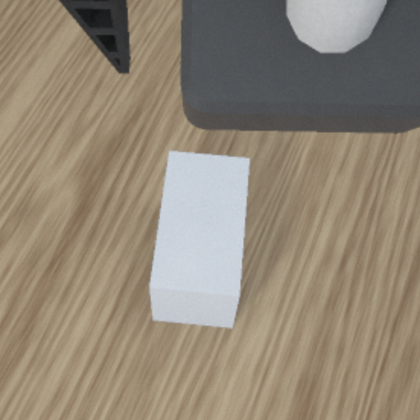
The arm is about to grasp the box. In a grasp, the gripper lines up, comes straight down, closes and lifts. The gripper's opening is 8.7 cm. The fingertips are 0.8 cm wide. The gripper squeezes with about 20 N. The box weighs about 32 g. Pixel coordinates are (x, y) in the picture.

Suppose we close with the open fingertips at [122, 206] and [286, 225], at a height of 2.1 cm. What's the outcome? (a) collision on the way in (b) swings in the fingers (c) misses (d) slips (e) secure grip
e
